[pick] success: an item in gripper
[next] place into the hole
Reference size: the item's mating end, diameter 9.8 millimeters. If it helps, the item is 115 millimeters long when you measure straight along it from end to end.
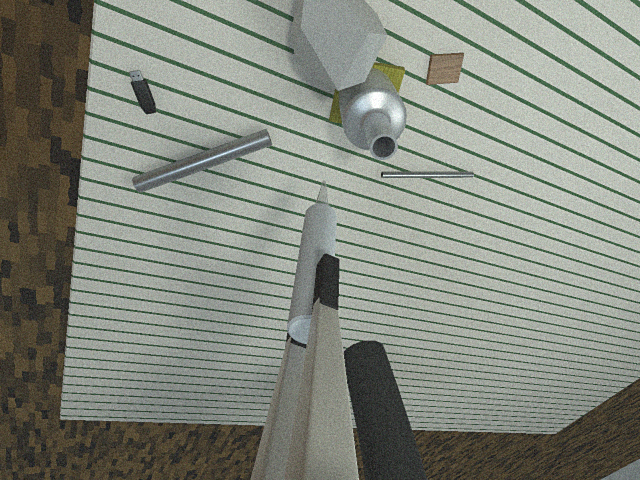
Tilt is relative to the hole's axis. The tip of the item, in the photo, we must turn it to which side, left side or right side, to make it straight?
left
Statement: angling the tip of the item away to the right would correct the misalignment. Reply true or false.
false
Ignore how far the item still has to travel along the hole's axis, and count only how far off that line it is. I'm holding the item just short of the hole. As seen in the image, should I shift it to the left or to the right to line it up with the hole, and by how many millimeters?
To the right, 40.2 mm
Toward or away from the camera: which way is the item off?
Away from the camera
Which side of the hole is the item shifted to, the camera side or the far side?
The far side, 6.1 mm.
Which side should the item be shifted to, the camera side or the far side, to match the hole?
The camera side, 6.1 mm.
